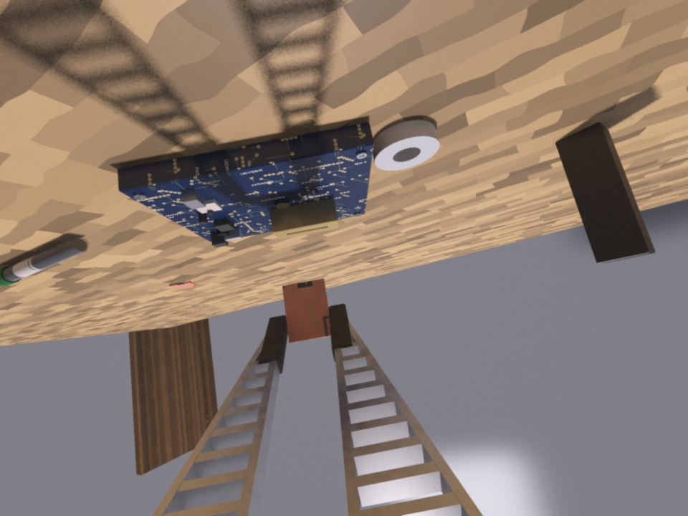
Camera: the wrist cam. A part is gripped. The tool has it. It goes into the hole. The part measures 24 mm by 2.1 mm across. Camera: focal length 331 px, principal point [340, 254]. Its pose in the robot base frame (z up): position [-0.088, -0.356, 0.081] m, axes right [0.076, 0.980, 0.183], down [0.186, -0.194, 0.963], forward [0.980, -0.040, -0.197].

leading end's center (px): [303, 282]
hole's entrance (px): [307, 230]
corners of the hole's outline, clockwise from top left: [286, 233], [327, 226], [328, 227], [287, 235]
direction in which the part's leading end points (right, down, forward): [-0.17, -0.95, 0.28]
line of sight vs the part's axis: 78 degrees
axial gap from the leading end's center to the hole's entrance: 30 mm
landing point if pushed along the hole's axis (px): [295, 232]
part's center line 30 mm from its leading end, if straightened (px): [311, 335]
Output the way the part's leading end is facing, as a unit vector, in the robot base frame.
[0.08, 0.01, -1.00]
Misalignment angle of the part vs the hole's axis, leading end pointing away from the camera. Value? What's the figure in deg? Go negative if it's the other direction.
5
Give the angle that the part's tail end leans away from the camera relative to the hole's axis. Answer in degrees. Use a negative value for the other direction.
-5
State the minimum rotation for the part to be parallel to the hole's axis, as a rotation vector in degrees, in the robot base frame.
[0, 5, 0]
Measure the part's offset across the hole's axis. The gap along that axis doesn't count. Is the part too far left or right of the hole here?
left
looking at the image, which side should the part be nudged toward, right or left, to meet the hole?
right
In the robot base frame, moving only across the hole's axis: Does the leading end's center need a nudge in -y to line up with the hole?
no
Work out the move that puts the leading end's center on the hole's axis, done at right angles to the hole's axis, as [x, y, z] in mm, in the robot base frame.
[0.7, 7.2, 0.0]
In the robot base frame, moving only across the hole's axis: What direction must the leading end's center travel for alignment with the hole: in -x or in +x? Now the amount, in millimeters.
+x, 1 mm
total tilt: 5 degrees
